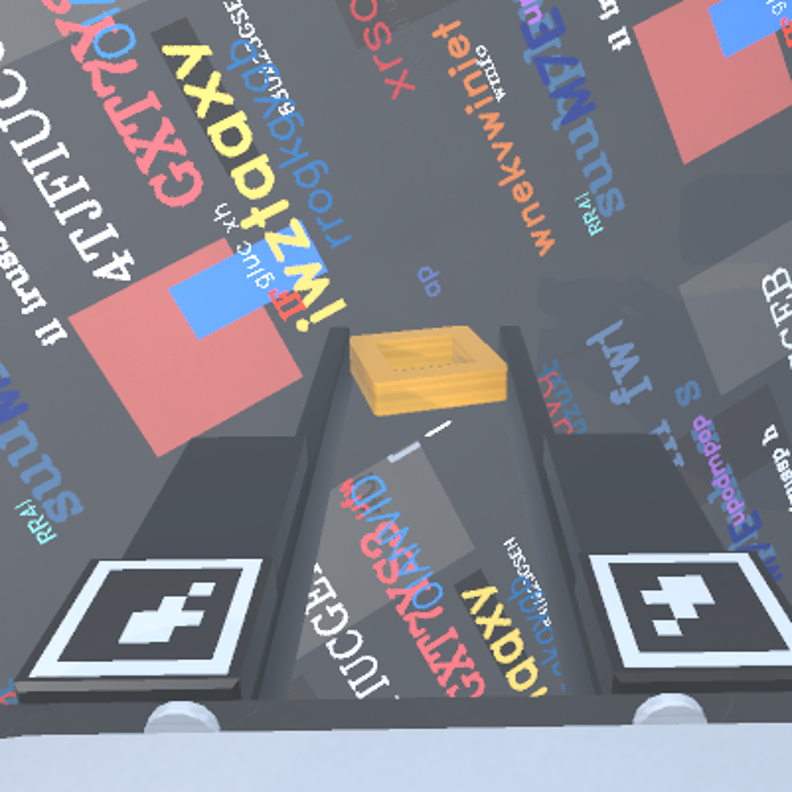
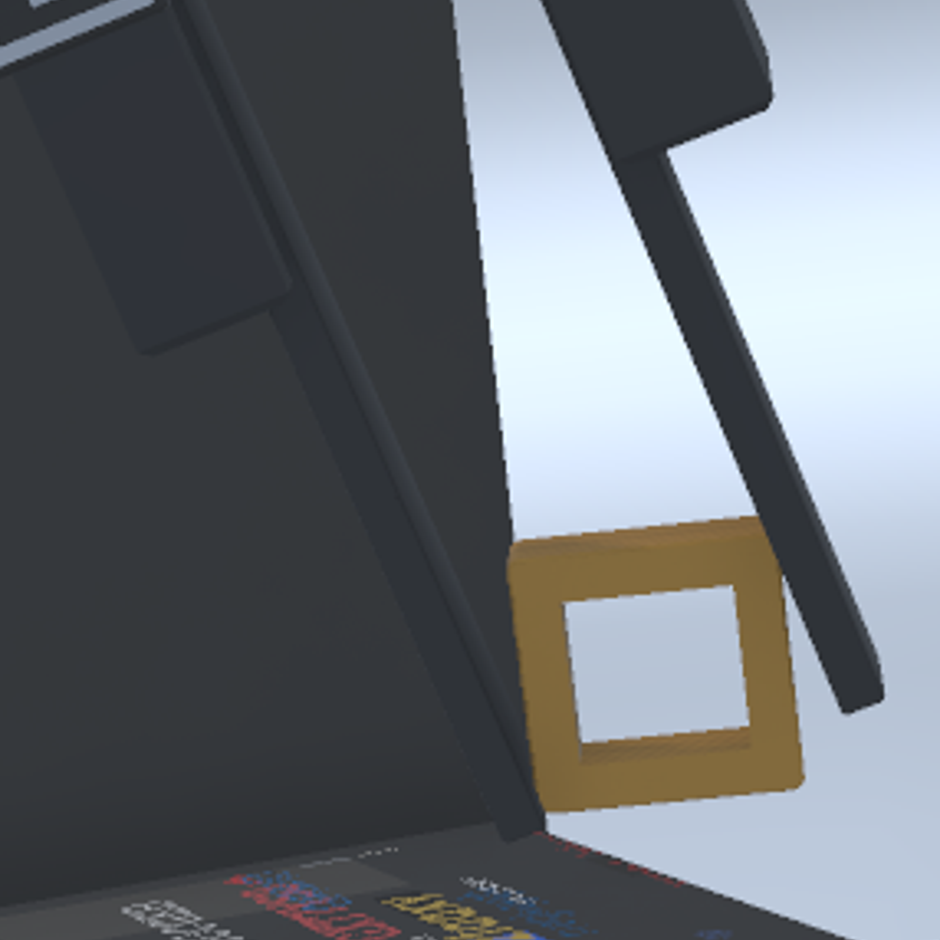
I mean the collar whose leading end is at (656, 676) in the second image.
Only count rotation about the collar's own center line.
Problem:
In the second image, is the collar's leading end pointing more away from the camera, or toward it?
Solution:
Toward

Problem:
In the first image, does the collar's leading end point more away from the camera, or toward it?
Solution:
Away

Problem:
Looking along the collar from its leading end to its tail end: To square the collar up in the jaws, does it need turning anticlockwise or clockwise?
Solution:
Anticlockwise

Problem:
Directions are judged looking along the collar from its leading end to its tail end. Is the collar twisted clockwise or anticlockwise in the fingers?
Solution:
Clockwise

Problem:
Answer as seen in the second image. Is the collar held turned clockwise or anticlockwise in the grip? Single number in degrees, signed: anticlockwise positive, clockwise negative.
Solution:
-15.8

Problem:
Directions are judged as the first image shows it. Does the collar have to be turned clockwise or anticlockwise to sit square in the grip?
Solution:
Clockwise
